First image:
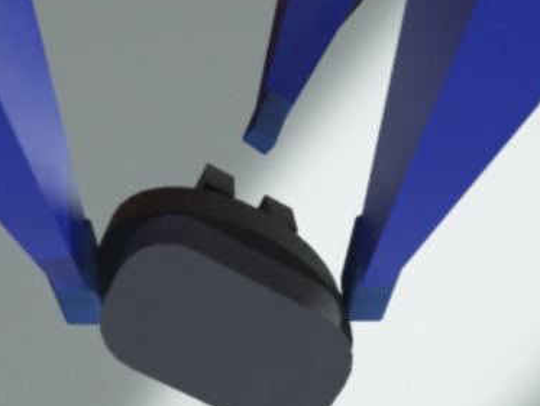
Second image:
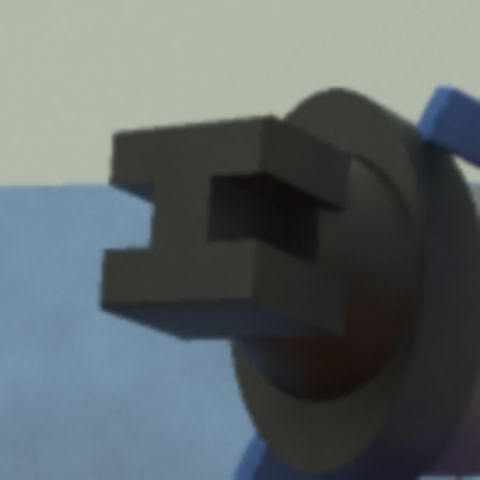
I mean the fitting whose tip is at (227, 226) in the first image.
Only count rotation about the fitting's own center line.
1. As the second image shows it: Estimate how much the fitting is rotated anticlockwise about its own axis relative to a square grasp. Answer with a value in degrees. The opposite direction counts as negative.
+29

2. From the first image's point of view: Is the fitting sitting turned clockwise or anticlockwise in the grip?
clockwise

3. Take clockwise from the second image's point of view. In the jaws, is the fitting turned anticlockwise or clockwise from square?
anticlockwise

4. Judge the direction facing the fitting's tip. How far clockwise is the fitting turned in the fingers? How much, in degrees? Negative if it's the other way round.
-29
